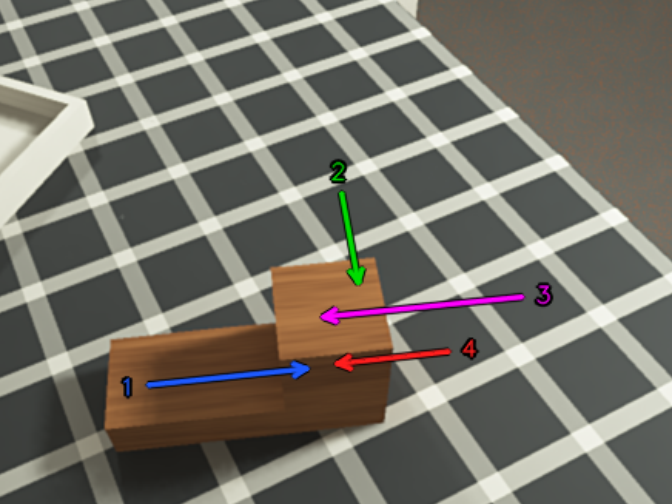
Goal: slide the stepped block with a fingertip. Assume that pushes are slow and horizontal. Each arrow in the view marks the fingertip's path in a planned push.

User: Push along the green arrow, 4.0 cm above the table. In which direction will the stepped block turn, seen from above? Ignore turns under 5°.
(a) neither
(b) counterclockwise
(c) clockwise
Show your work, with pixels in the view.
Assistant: The push goes from [341, 193] to [358, 282].
In the view, it goes mostly down.
The center of mass is at [278, 362]. Projected to the push's height, it's at [274, 321].
The push's line passes right of the center of mass.
Pushing down, right of the center of mass, turns it clockwise.
Answer: c
